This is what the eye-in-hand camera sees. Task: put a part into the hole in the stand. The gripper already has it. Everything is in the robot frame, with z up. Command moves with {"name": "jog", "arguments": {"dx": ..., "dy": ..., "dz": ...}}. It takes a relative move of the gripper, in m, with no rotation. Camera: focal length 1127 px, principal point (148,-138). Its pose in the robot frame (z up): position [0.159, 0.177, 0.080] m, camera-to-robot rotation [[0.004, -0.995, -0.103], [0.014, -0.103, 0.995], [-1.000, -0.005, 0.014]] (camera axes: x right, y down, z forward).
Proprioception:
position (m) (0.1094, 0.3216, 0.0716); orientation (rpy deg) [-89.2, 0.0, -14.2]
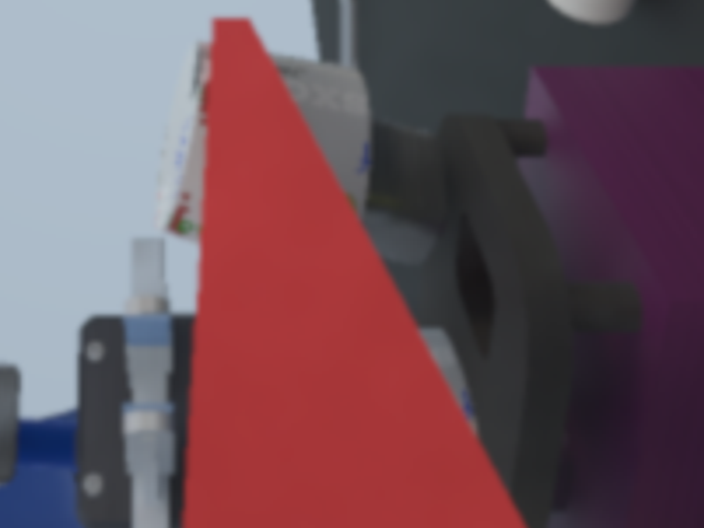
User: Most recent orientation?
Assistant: [-89.2, 0.0, -14.2]

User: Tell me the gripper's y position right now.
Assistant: 0.3216
